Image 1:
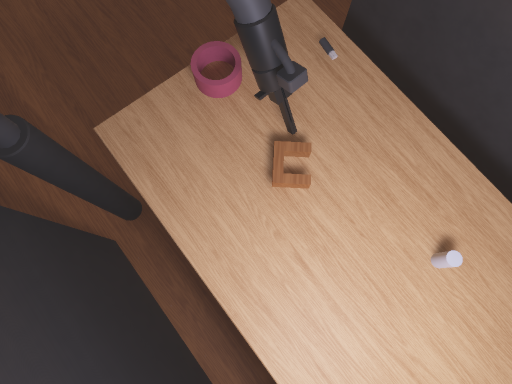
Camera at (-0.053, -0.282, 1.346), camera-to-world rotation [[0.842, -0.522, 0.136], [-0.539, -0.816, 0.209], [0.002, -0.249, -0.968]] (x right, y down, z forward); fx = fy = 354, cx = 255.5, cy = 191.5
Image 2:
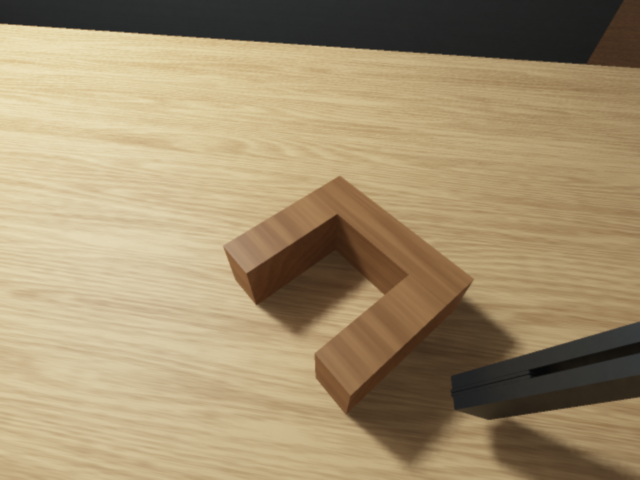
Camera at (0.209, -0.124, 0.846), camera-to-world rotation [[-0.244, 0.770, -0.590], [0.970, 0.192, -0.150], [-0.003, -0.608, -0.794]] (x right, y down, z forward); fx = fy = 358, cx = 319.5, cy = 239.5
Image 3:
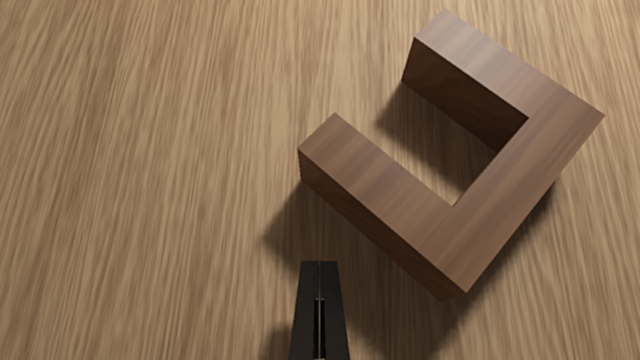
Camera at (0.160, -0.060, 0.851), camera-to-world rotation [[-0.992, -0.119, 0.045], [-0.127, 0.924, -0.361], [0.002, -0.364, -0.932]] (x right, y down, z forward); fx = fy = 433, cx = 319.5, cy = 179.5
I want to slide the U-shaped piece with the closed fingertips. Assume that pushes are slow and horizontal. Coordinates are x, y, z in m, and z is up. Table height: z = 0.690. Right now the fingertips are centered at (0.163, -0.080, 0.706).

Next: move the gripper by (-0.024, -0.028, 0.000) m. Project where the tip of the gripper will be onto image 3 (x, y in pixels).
(398, 211)

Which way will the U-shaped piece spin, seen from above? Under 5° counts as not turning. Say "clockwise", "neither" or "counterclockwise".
neither

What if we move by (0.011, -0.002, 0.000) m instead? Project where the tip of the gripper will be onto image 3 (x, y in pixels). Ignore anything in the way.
(288, 274)

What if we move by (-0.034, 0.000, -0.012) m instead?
(414, 301)
